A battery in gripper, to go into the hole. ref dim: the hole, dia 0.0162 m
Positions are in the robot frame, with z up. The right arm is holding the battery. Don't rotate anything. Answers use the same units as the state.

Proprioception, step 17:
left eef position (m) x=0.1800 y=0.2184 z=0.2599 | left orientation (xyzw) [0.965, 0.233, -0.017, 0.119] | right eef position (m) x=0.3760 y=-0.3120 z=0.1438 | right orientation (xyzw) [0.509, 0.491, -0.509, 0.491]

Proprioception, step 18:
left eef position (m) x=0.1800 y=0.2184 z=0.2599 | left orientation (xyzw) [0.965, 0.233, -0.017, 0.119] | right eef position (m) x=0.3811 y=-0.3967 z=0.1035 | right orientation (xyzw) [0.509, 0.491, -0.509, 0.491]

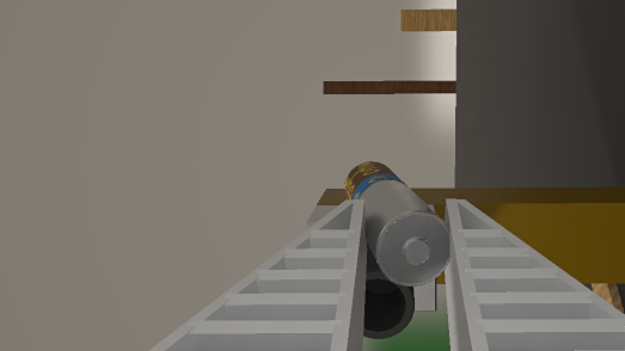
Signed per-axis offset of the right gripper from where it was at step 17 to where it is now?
x=0.0051 y=-0.0847 z=-0.0403
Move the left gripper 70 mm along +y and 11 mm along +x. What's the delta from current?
x=0.0110 y=0.0700 z=0.0000
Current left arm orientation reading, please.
[0.965, 0.233, -0.017, 0.119]
